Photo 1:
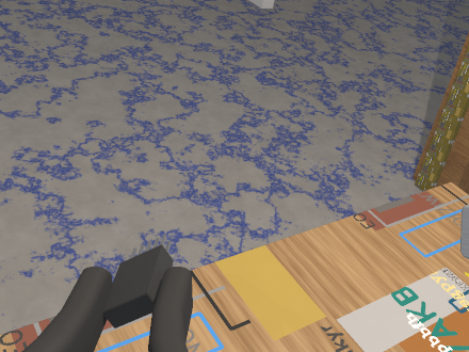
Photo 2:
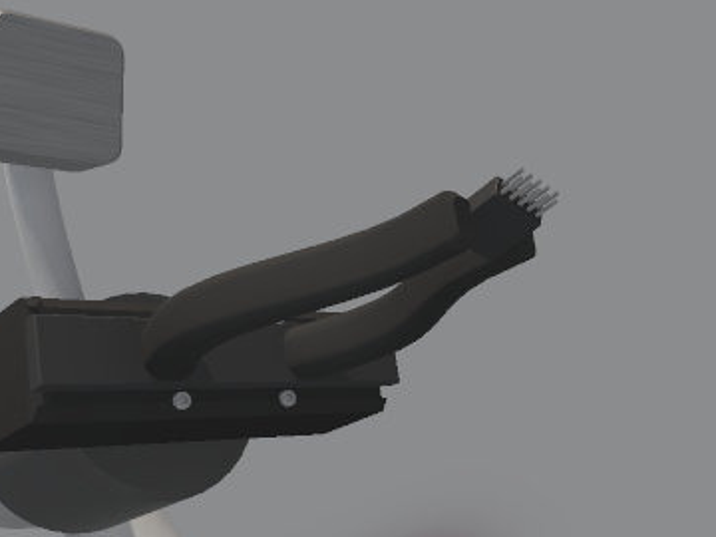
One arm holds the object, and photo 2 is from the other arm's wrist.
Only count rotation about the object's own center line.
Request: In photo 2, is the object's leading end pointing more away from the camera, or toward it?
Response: toward
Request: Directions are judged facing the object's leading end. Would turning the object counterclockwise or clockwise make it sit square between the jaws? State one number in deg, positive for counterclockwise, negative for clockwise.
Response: 28.5
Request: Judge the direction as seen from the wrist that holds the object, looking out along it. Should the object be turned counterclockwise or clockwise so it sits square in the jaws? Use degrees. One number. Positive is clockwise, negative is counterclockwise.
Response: 28.5
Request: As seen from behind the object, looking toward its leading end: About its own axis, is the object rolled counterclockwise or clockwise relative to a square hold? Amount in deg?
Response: counterclockwise, 28.5°
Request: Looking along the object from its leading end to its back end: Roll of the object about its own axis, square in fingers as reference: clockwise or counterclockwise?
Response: clockwise
